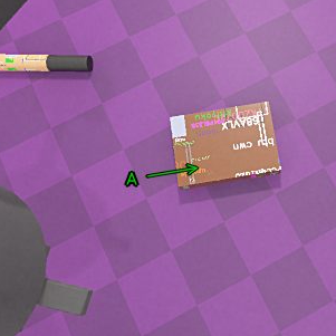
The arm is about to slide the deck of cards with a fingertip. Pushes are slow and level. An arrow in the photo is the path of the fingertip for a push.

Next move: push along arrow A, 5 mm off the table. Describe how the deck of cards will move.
It slides, and turns counterclockwise by about 10° (seen from above).
